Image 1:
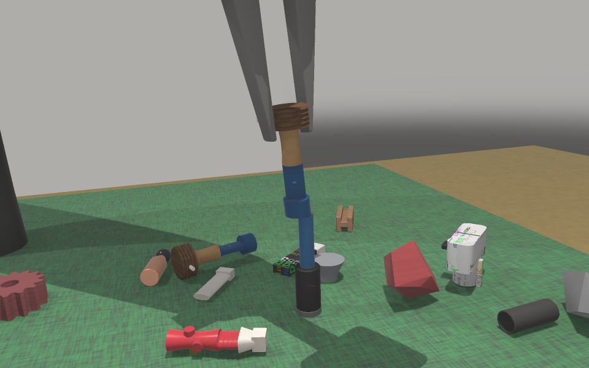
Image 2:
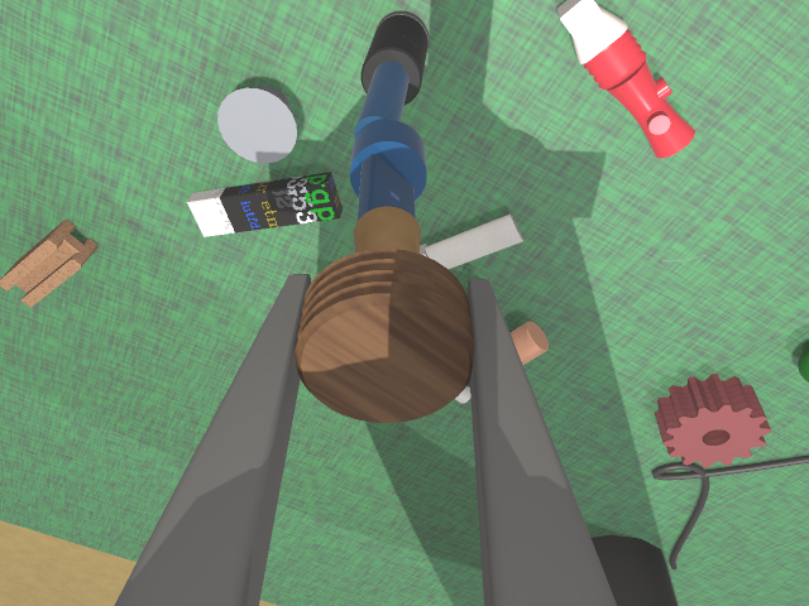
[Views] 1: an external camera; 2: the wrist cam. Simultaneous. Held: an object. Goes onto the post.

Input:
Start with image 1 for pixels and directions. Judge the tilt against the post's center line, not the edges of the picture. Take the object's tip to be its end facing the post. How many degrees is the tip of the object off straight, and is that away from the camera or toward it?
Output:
4°, away from the camera

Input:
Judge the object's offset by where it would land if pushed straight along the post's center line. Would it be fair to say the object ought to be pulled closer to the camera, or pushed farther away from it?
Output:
pulled

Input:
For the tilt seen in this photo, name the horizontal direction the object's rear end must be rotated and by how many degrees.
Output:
Right, 4°

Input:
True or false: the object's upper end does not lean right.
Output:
true

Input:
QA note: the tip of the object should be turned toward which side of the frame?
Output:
Left

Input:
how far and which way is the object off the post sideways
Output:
5.3 mm left

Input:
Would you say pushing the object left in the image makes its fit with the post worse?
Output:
Yes

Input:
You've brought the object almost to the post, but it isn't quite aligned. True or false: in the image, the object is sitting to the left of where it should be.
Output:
True
